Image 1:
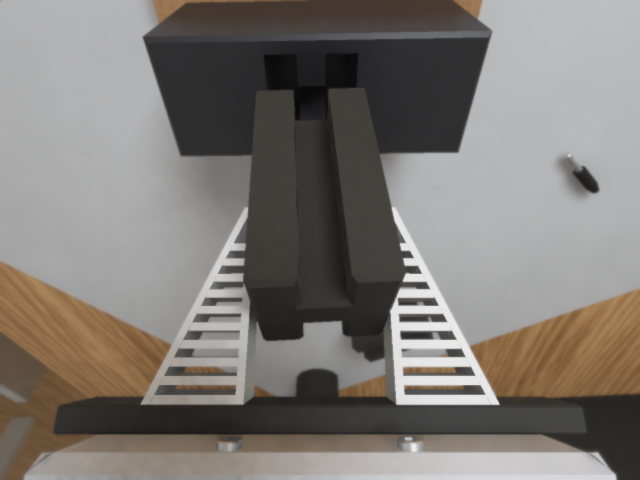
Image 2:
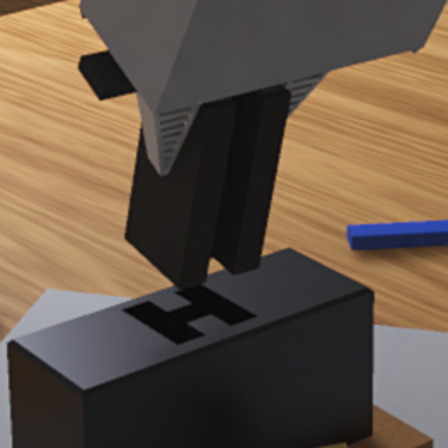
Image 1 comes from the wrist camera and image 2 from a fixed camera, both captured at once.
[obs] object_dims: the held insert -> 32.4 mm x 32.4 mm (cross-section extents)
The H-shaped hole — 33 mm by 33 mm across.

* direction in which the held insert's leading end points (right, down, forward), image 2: [-0.15, 0.91, 0.40]
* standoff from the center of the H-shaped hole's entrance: 21.1 mm
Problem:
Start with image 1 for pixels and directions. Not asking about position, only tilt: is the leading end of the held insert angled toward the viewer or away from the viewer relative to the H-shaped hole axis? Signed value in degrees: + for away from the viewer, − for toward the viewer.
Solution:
-11
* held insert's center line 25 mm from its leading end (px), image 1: (315, 184)
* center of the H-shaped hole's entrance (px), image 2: (189, 313)
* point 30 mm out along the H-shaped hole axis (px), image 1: (310, 139)
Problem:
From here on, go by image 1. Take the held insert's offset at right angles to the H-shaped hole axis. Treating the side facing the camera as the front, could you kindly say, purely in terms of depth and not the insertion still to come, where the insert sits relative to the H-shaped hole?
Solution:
Behind it
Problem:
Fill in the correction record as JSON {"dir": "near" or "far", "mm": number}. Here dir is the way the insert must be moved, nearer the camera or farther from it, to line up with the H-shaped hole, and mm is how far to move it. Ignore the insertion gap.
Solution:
{"dir": "near", "mm": 1.6}
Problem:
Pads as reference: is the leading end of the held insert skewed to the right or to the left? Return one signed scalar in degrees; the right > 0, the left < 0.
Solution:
-3
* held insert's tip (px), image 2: (190, 256)
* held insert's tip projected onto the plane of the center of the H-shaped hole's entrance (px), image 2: (192, 314)
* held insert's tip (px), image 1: (311, 131)
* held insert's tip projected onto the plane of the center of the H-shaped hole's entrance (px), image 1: (312, 105)
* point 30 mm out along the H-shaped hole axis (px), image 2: (187, 229)
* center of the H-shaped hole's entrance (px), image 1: (312, 101)
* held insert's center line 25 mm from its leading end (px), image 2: (201, 190)
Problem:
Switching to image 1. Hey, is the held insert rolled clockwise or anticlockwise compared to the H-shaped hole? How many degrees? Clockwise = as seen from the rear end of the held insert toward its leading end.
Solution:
clockwise, 1°
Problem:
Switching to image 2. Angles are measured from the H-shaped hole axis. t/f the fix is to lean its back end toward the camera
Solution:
false
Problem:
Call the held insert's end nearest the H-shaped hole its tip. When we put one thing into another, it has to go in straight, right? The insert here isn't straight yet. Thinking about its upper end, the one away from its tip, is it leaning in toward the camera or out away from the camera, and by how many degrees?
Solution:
In toward the camera, 7 degrees.
